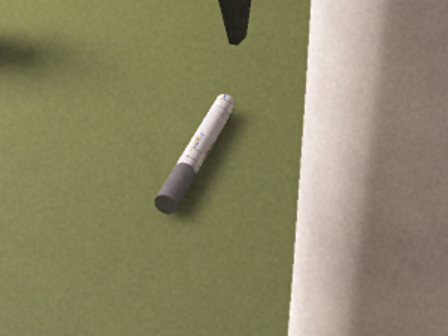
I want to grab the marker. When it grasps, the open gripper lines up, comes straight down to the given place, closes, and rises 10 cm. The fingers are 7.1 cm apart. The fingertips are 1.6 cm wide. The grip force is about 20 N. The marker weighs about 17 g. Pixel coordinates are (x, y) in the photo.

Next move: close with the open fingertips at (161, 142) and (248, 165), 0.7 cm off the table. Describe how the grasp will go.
It's held firmly, and lifts cleanly.
